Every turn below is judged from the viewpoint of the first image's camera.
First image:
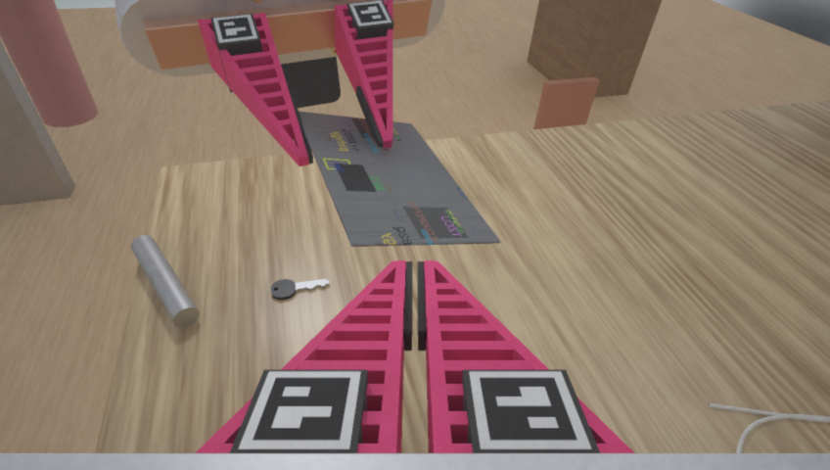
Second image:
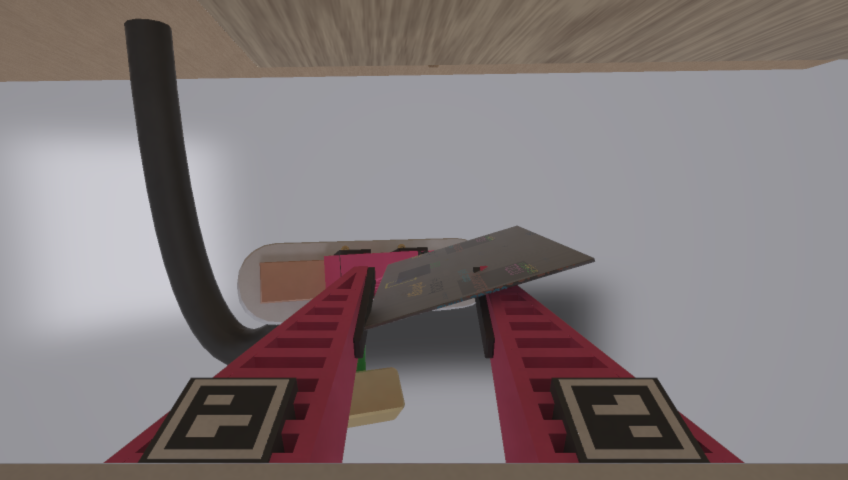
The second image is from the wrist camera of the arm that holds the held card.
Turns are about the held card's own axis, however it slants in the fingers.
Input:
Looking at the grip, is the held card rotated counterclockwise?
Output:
No

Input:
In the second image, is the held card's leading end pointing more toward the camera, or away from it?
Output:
Away

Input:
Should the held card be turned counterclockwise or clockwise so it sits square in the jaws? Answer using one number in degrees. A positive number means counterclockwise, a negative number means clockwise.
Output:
17
